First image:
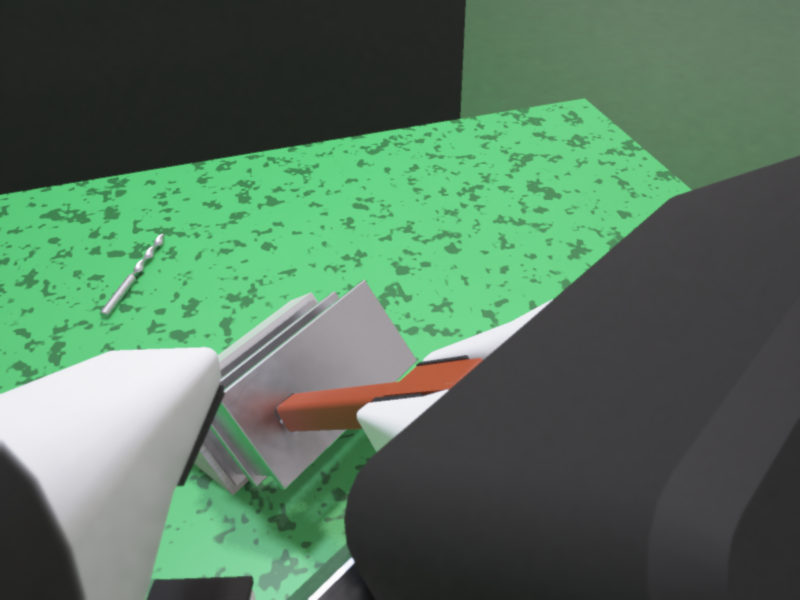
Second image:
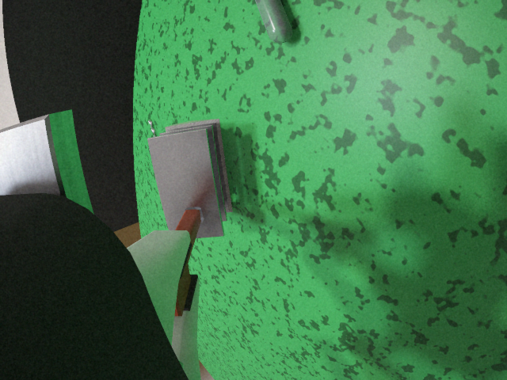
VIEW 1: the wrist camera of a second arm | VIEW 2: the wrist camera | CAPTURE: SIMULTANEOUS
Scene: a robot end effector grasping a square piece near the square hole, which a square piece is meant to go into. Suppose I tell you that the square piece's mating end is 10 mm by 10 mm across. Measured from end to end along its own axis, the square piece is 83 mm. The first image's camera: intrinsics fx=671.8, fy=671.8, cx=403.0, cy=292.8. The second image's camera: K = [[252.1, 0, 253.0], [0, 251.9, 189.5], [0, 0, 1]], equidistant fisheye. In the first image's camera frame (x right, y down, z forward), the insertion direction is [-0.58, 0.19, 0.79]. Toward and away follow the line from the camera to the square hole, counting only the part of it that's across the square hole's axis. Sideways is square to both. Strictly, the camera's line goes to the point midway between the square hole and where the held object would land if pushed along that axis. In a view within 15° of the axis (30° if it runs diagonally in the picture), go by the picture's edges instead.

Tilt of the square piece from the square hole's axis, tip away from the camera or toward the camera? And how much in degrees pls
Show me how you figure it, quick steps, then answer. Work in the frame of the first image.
If it were straight, the square piece would be seen about 27° from end-on
It's seen about 32° from end-on
Its rear end leans 32 - 27 = 5° away from the camera, so its tip points toward the camera
=> Toward, 5°
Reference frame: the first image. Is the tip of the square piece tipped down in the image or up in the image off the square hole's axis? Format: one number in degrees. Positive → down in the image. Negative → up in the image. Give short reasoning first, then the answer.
Tip at (293, 412)
30 mm back along its center line: (347, 408)
If it were straight, that would be at (339, 407)
The difference has a component of 1.7 px down in the image
At about 3.45 px/mm, that's 1.7 / 3.45 = 0.5 mm
Its rear end leans asin(0.5 / 30) = 1° that way, so its tip points up in the image
=> -1
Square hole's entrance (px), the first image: (294, 413)
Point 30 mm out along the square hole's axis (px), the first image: (340, 408)
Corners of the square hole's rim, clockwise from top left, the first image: (272, 410), (297, 388), (316, 416), (291, 438)
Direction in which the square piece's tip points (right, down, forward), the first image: [-0.66, 0.17, 0.73]
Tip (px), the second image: (193, 216)
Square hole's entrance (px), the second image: (194, 215)
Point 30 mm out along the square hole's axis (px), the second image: (183, 239)
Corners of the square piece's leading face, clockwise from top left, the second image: (184, 209), (199, 208), (201, 223), (186, 224)
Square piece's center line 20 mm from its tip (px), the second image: (187, 229)
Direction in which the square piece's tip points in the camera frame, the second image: [-0.07, -0.27, 0.96]
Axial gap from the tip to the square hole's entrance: 0.7 mm
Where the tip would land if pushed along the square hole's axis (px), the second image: (193, 216)
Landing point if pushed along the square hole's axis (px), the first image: (292, 412)
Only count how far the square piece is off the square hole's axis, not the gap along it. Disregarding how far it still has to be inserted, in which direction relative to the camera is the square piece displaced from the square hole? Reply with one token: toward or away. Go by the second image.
away
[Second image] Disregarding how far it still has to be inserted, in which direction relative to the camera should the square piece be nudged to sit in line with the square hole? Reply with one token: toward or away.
toward
